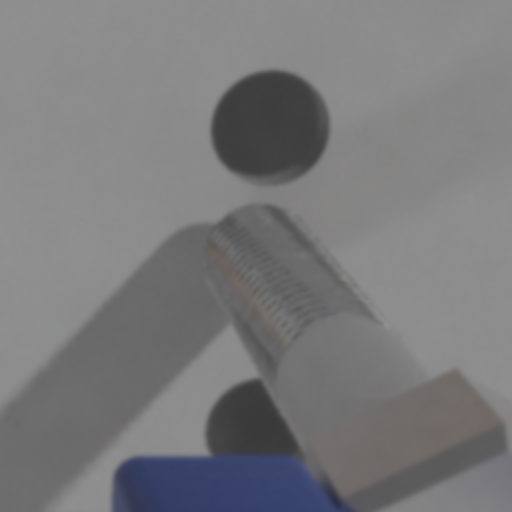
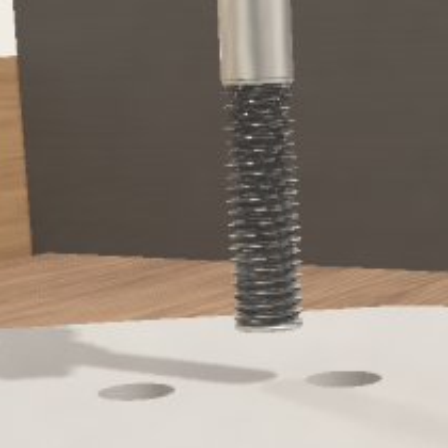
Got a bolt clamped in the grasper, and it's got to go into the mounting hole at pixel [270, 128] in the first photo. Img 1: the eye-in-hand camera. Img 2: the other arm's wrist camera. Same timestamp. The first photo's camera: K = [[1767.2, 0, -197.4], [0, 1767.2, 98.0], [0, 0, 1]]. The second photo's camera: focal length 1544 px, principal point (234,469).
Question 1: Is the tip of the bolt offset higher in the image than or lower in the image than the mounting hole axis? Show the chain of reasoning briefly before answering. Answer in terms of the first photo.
Tip at (258,256), mounting hole at (270,128)
Gap along the axis ≈ 8.8 mm
Pushed straight in, it lands at (240,235)
Its miss has a component of 106.9 px down in the image
Scale that way ≈ 8.96 px/mm
Offset = 106.9 / 8.96 = 11.9 mm
Answer: lower
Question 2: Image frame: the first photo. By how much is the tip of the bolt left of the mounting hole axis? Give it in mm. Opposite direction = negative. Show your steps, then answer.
Tip at (258,256), mounting hole at (270,128)
Gap along the axis ≈ 8.8 mm
Pushed straight in, it lands at (240,235)
Its miss has a component of 25.1 px left
Scale that way ≈ 9.23 px/mm
Offset = 25.1 / 9.23 = 2.7 mm
Answer: 2.7
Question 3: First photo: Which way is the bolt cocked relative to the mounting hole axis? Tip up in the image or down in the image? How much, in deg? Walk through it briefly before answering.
Tip at (258,256)
50 mm back along its center line: (377,427)
If it were straight, that would be at (402,424)
The difference has a component of 3.1 px down in the image
At about 12.39 px/mm, that's 3.1 / 12.39 = 0.3 mm
Its back end leans asin(0.3 / 50) = 0° that way
Answer: 0°
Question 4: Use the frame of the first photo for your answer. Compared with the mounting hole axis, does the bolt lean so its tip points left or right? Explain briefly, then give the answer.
Tip at (258,256)
50 mm back along its center line: (377,427)
If it were straight, that would be at (402,424)
The difference has a component of 25.2 px left
At about 13.11 px/mm, that's 25.2 / 13.11 = 1.9 mm
Its back end leans asin(1.9 / 50) = 2° that way, so its tip points right
Answer: right
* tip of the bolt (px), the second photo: (268,327)
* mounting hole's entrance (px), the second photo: (343,378)
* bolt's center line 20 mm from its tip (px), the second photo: (263,206)
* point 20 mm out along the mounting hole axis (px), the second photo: (340,259)
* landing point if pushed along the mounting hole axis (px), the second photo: (270,379)
